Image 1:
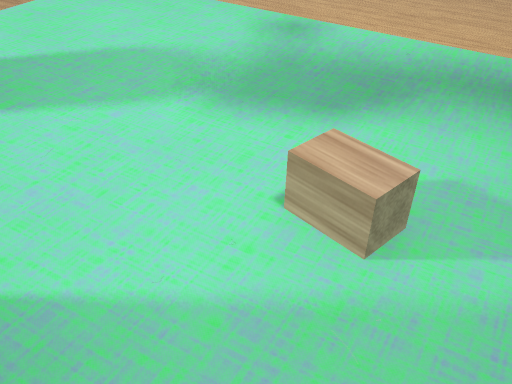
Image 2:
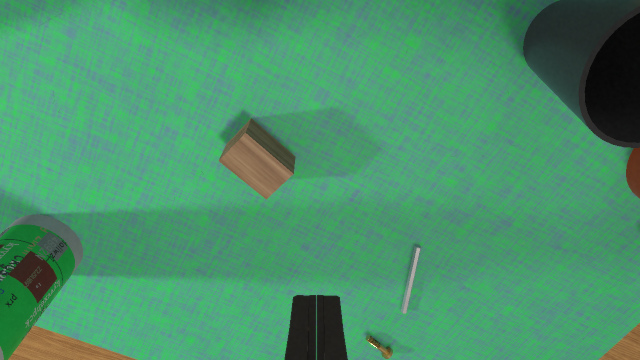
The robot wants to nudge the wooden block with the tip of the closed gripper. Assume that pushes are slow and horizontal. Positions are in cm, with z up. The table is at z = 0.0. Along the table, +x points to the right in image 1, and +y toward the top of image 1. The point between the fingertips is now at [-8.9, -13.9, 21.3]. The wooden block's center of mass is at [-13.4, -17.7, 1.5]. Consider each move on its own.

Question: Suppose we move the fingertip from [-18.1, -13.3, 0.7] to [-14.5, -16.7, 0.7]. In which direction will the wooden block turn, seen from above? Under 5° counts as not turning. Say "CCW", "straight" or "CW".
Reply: straight

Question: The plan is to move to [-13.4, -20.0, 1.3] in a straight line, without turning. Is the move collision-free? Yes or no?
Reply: No

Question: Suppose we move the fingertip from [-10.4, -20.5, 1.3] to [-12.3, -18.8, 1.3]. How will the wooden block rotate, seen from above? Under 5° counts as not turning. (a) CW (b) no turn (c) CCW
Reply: b

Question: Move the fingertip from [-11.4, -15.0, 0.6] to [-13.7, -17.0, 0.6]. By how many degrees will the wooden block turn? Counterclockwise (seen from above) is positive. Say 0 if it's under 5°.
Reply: 35

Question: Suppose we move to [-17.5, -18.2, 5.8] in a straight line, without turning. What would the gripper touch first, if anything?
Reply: Nothing

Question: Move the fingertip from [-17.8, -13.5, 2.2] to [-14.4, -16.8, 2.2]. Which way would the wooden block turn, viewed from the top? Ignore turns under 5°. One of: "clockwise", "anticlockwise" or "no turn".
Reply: no turn

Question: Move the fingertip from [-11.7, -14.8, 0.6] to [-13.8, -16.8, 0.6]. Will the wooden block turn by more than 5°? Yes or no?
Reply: Yes

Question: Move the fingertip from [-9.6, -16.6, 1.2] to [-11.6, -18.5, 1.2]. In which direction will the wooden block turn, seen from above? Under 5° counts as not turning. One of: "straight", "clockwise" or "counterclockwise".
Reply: clockwise

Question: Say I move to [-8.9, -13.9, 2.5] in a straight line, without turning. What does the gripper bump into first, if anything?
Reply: Nothing

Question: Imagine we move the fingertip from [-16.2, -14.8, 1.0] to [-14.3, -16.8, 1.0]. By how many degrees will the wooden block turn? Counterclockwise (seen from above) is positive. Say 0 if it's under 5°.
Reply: 0
